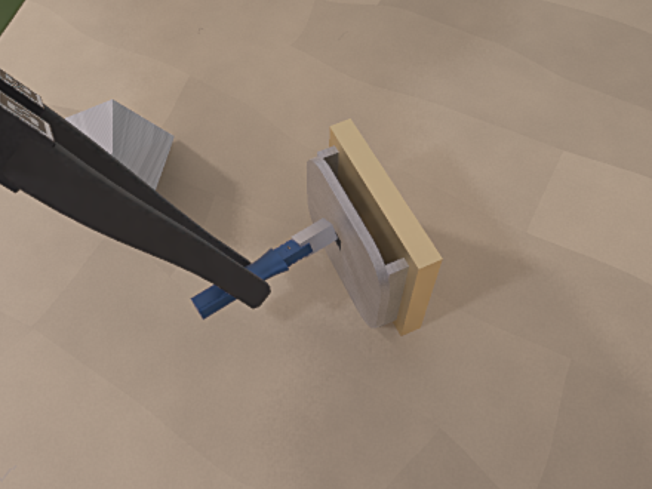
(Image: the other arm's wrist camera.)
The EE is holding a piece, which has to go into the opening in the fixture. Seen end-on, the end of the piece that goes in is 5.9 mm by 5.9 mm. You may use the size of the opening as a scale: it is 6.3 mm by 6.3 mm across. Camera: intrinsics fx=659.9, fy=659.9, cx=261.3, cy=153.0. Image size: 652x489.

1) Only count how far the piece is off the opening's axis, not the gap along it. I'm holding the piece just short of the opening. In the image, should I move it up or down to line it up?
down

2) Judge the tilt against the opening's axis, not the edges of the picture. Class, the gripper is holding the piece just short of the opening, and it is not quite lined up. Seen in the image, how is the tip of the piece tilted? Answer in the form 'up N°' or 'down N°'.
up 9°

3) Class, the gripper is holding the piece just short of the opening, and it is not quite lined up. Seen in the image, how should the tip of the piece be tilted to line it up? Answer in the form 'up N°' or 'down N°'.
down 9°

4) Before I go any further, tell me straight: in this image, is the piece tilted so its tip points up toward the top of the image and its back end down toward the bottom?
Yes

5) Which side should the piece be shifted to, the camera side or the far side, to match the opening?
The far side, 8.6 mm.

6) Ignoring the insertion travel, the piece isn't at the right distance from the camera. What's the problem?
It's too close to the camera.

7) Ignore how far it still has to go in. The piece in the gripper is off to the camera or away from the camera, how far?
To the camera, 8.6 mm.
